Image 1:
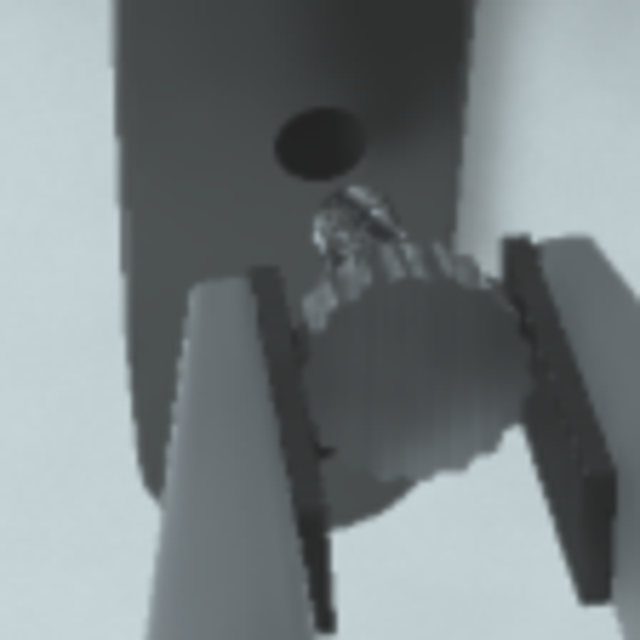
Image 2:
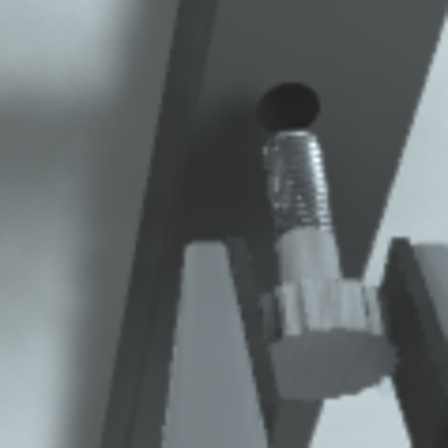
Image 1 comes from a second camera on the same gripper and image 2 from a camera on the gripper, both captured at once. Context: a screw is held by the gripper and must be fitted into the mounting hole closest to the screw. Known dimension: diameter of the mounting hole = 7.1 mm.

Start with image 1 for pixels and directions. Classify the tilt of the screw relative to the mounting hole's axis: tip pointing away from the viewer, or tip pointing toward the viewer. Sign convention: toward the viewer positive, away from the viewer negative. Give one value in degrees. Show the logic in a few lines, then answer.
If it were straight, the screw would be seen about 39° from end-on
It's seen about 23° from end-on
Its rear end leans 39 - 23 = 16° toward the viewer, so its tip points away from the viewer
Final answer: -16

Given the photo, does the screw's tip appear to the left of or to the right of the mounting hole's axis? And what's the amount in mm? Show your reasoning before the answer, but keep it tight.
Tip at (354, 221), mounting hole at (321, 144)
Gap along the axis ≈ 8.8 mm
Pushed straight in, it lands at (336, 151)
Its miss has a component of 12.9 px to the right
Scale that way ≈ 13.18 px/mm
Offset = 12.9 / 13.18 = 1.0 mm
Final answer: right, 1.0 mm
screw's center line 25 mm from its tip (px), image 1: (411, 369)
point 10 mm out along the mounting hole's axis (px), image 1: (340, 224)
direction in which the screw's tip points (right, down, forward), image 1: [0.02, -0.36, 0.93]
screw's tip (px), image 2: (291, 147)
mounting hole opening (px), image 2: (288, 108)
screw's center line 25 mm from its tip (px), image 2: (321, 351)
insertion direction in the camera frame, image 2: [-0.02, -0.60, 0.80]
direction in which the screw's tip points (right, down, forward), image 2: [-0.01, -0.81, 0.59]
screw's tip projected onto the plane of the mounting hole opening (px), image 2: (279, 102)

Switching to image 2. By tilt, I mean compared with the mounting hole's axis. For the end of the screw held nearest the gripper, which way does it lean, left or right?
left

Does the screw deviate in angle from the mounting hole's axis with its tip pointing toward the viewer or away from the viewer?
toward

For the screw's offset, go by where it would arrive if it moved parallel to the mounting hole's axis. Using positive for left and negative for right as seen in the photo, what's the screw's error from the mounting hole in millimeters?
+0.8 mm

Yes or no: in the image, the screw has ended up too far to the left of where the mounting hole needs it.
Yes
